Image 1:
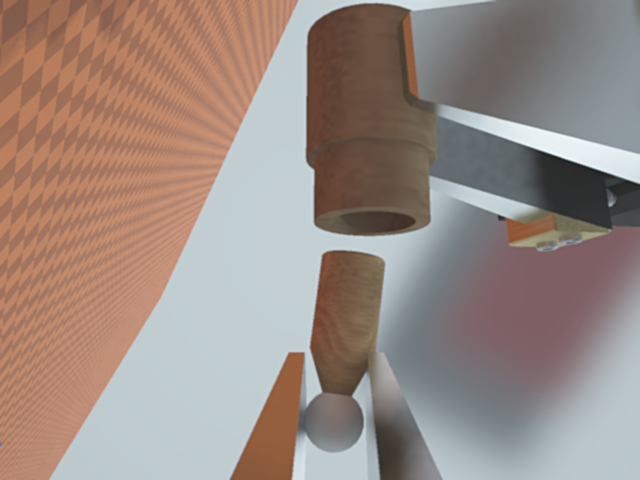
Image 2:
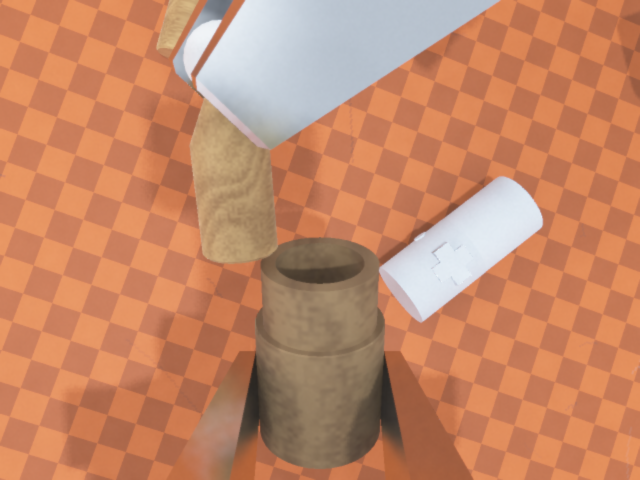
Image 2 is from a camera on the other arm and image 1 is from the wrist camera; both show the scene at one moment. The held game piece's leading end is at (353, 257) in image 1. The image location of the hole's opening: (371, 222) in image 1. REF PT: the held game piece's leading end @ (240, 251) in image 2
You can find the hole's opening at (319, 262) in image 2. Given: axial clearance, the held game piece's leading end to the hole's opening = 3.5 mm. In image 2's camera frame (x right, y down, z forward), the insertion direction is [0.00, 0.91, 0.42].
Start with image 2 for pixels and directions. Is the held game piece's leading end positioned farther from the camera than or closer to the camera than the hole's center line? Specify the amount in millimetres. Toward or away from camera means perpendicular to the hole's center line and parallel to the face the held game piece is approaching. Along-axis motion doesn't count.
1.9 mm closer
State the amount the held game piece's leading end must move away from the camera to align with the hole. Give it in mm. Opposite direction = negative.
1.9
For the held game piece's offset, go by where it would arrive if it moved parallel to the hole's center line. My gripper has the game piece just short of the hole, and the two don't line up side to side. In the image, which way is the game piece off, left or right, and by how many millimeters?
Left, 13.6 mm
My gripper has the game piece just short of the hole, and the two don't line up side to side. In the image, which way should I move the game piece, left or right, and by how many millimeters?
Right, 13.6 mm
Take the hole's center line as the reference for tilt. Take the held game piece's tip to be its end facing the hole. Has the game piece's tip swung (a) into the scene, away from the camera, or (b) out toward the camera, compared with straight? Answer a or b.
b
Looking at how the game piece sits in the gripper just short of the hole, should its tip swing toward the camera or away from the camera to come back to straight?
Its tip should swing 7° away from the camera.
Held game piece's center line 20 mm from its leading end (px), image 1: (341, 359)
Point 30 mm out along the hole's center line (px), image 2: (319, 90)
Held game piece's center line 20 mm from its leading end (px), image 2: (228, 133)
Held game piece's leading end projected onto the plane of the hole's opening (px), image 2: (241, 269)
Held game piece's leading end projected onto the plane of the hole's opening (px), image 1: (353, 239)
